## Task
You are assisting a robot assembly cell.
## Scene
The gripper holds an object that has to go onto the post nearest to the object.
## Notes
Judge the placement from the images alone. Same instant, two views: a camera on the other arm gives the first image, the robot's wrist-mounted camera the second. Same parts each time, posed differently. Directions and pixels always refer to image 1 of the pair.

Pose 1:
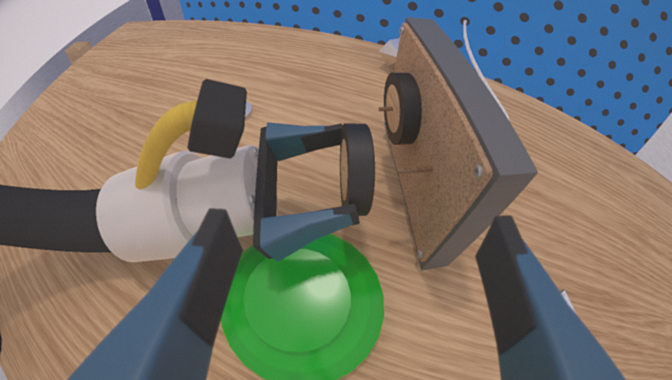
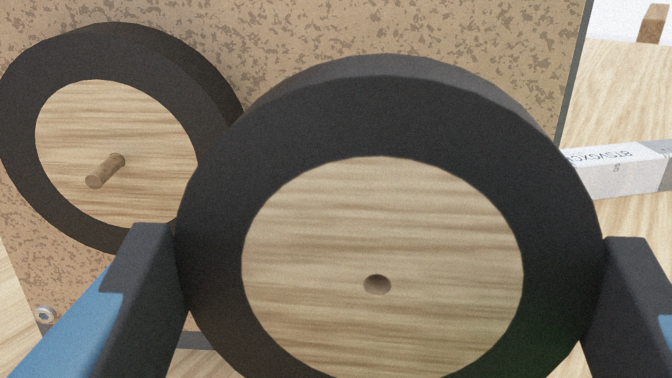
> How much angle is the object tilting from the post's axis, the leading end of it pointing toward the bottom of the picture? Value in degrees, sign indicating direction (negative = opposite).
4

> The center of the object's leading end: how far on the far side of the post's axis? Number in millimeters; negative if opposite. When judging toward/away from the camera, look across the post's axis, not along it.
-2.9
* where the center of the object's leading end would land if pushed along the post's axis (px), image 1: (398, 167)

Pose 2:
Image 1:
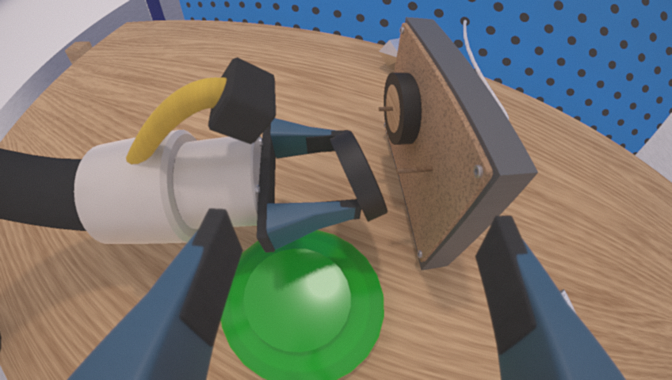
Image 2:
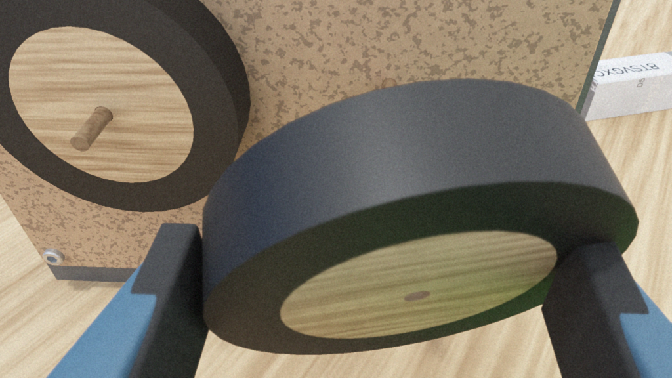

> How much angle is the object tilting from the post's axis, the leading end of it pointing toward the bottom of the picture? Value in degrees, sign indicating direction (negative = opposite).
-20

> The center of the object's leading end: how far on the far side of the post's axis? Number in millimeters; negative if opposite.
-1.6
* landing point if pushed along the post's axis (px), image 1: (397, 169)

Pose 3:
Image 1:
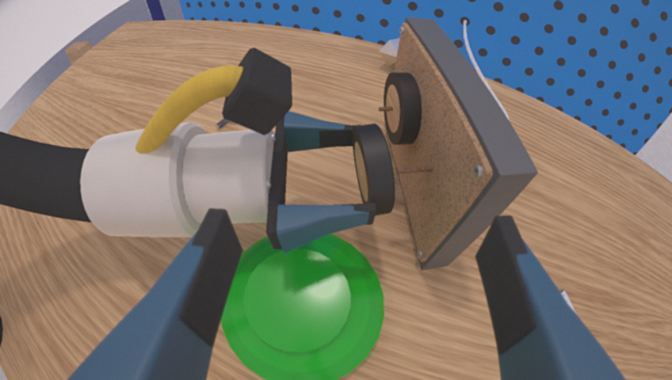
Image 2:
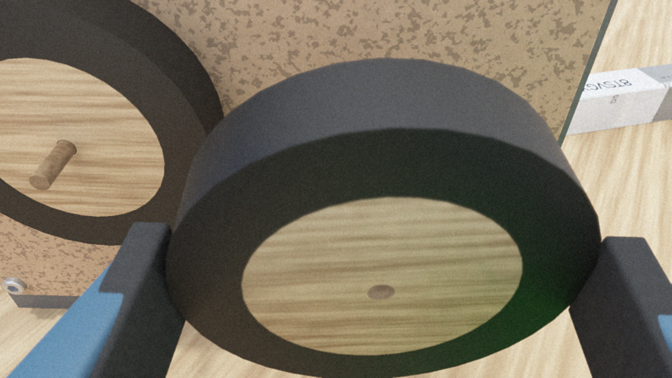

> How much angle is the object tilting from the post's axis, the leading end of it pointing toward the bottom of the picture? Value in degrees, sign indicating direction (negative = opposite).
-5

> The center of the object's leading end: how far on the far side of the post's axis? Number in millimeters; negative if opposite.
-2.0
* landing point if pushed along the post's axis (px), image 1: (397, 167)

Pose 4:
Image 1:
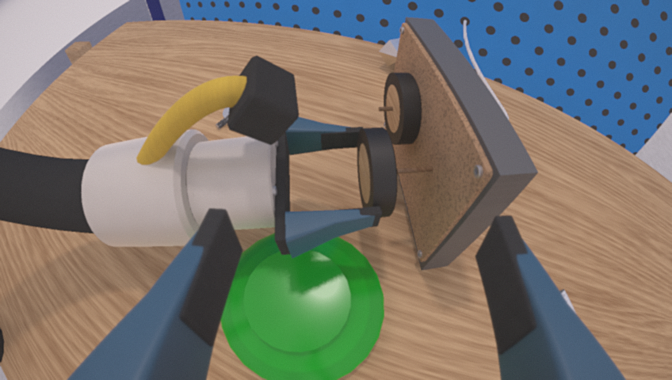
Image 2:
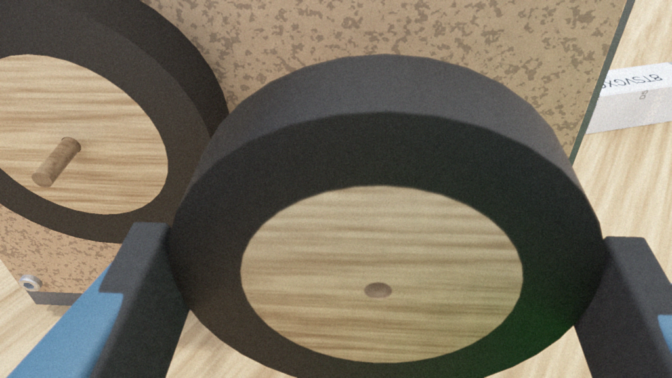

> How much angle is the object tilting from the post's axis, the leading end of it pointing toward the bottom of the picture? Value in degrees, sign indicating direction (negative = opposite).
0

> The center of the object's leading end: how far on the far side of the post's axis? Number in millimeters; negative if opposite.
0.0
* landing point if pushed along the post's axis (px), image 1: (397, 171)
